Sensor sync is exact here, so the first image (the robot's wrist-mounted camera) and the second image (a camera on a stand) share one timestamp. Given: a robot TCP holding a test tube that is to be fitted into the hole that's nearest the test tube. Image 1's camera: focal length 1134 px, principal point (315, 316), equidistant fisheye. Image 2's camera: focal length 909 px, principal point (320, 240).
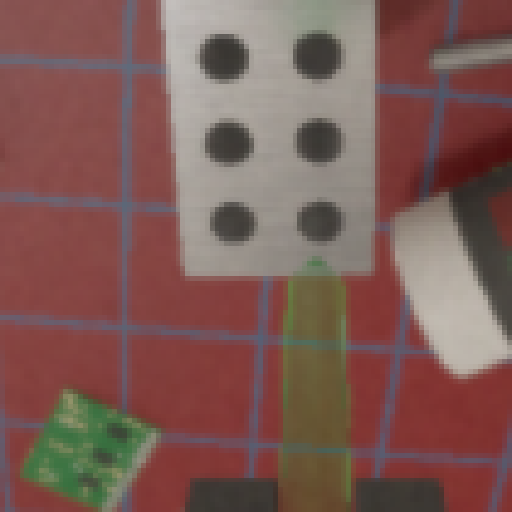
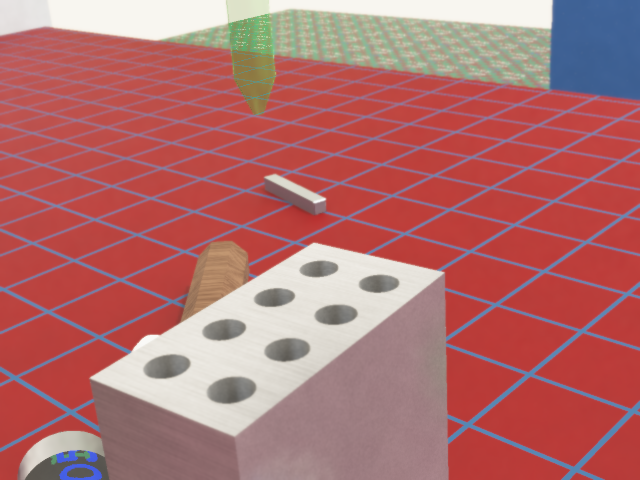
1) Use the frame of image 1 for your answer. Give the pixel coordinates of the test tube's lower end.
(315, 262)
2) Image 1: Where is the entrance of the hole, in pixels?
(319, 141)
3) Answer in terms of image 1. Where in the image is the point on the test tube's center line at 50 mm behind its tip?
(315, 490)
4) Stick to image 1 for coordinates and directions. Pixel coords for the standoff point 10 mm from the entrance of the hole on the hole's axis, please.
(319, 166)
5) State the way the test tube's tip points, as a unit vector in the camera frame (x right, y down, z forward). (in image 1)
[0.00, -0.56, 0.83]
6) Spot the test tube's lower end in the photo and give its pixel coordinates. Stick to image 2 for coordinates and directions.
(258, 113)
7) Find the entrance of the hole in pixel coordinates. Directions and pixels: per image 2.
(274, 297)
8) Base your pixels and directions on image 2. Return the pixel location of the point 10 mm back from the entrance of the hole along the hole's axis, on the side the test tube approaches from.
(270, 256)
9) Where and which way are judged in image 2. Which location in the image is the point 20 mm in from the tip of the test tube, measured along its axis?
(248, 14)
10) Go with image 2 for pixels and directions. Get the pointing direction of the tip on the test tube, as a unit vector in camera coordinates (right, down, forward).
[0.07, 0.92, 0.39]
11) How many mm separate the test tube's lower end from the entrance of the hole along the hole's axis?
42.1 mm
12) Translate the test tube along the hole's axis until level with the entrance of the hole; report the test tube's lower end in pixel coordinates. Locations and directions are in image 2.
(276, 298)
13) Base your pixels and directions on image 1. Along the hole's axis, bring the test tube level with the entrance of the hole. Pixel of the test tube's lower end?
(315, 142)
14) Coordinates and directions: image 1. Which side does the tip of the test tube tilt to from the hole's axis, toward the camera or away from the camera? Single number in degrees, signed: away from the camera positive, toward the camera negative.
0
